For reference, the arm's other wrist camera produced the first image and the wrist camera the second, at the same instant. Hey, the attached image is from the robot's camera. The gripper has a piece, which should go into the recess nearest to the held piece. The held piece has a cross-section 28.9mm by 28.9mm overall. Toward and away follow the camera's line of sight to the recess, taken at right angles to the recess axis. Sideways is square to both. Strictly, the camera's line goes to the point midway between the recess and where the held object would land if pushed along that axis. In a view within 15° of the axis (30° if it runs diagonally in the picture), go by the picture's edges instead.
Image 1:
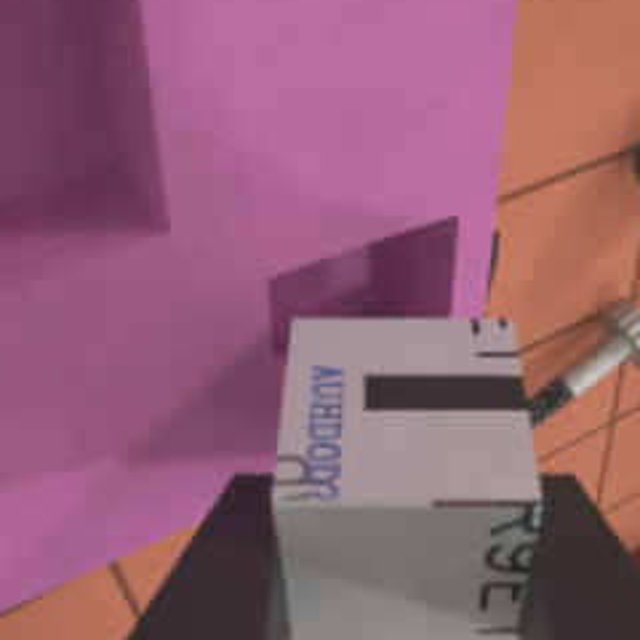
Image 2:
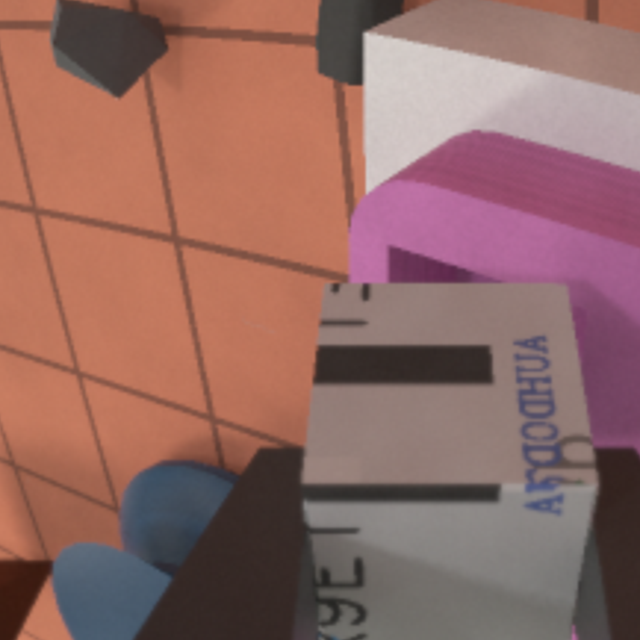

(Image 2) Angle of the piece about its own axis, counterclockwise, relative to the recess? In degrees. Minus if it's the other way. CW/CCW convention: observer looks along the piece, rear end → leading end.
0
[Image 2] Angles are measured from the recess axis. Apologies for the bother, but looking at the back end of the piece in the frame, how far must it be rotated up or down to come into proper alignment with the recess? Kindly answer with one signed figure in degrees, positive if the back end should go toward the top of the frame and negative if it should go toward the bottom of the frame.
+29°
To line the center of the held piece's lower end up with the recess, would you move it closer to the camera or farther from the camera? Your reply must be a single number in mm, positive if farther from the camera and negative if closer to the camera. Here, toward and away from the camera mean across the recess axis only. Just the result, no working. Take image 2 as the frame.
5
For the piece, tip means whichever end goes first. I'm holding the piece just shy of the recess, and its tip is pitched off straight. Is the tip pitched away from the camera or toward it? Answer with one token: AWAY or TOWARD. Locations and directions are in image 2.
AWAY
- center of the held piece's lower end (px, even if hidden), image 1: x=401, y=400
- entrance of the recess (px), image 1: x=366, y=328
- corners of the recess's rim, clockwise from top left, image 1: x=267, y=278, x=459, y=214, x=446, y=369, x=280, y=438
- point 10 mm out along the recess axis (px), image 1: x=404, y=369
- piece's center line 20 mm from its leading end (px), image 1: x=403, y=502
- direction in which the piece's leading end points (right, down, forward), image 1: [0.00, -0.74, 0.67]
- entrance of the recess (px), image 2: x=478, y=367
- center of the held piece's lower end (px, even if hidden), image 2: x=444, y=372
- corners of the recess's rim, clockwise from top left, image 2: x=387, y=244, x=588, y=309, x=565, y=487, x=388, y=416
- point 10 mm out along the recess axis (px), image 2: x=441, y=404
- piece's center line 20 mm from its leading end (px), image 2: x=446, y=485
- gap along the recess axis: 10 mm
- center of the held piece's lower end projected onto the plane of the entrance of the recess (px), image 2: x=483, y=335
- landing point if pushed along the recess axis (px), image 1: x=364, y=358
